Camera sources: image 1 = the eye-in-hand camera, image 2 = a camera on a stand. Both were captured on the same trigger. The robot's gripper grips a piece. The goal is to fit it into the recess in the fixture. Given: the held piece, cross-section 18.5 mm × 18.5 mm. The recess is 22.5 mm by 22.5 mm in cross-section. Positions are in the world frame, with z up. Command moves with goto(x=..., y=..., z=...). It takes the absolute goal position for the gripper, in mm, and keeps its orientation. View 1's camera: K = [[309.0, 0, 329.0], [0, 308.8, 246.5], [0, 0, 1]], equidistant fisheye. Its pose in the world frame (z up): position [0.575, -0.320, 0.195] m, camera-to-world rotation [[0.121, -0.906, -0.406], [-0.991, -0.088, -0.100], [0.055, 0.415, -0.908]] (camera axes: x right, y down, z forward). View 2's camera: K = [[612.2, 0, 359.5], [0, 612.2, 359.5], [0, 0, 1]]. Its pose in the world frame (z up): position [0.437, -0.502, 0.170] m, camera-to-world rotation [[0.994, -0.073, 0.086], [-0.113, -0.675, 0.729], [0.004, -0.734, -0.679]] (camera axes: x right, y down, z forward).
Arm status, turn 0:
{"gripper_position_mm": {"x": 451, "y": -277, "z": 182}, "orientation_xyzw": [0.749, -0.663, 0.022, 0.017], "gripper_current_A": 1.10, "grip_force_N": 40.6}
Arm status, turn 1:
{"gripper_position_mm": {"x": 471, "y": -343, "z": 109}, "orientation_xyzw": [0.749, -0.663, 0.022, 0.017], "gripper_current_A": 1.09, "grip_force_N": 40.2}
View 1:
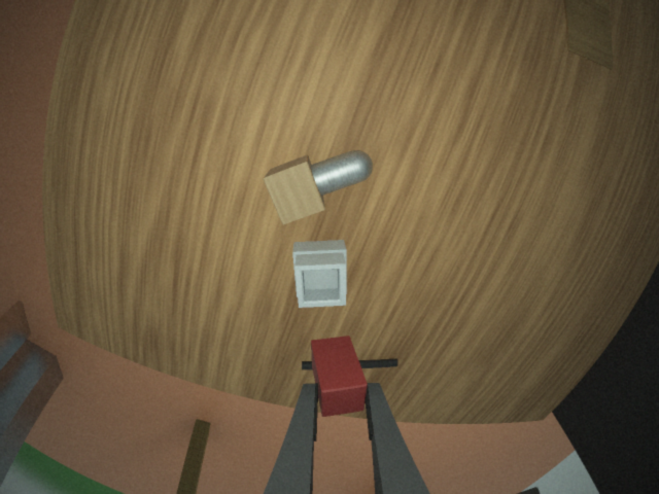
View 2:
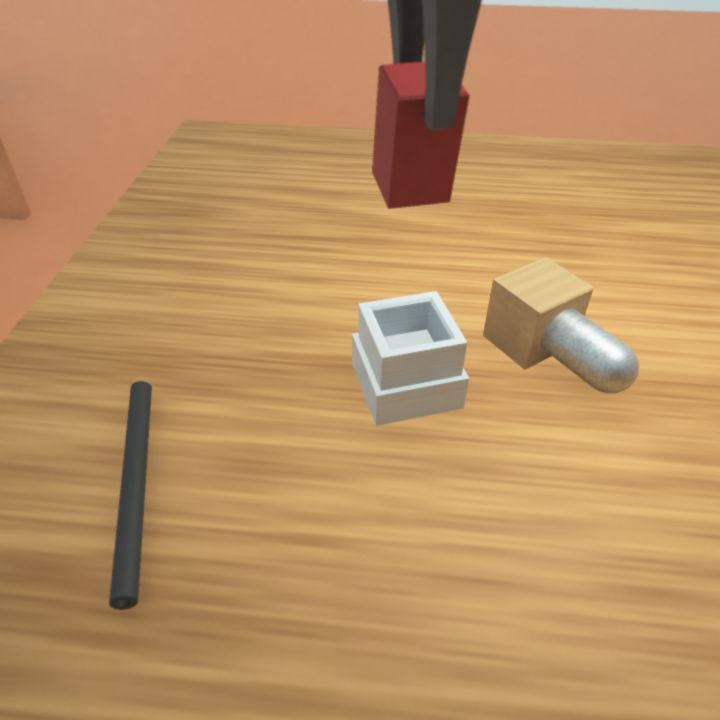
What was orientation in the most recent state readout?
[0.749, -0.663, 0.022, 0.017]

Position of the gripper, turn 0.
{"x": 451, "y": -277, "z": 182}

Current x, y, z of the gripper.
{"x": 471, "y": -343, "z": 109}

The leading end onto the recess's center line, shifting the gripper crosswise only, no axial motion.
goto(x=475, y=-340, z=109)
